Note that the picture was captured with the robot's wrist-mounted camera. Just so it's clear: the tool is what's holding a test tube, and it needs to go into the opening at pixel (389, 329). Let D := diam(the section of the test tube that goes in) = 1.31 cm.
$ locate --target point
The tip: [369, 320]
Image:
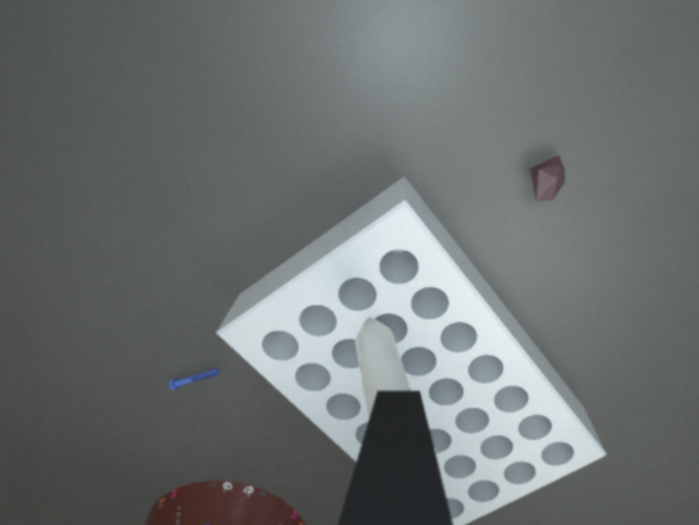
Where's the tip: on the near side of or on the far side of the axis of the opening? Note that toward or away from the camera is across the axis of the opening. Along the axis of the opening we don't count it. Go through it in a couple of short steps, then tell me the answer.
Tip at [369, 320], opening at [389, 329]
Gap along the axis ≈ 8.5 mm
Pushed straight in, it lands at [371, 307]
Its miss has a component of 20.4 px to the near side
Scale that way ≈ 2.22 px/mm
Offset = 20.4 / 2.22 = 9.2 mm
Final answer: near side
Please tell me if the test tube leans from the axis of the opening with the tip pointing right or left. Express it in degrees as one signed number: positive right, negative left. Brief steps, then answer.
Tip at [369, 320]
30 mm back along its center line: [383, 377]
If it were straight, that would be at [363, 380]
The difference has a component of 20.1 px right
At about 3.36 px/mm, that's 20.1 / 3.36 = 6.0 mm
Its rear end leans asin(6.0 / 30) = 12° that way, so its tip points left
Final answer: -12
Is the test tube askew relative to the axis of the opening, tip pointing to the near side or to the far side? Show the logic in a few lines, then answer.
If it were straight, the test tube would be seen about 35° from end-on
It's seen about 34° from end-on
Its rear end leans 35 - 34 = 1° to the near side, so its tip points to the far side
Final answer: far side
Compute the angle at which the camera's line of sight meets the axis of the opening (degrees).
36°
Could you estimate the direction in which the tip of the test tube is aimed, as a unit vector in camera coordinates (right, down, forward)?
[-0.21, -0.34, 0.92]
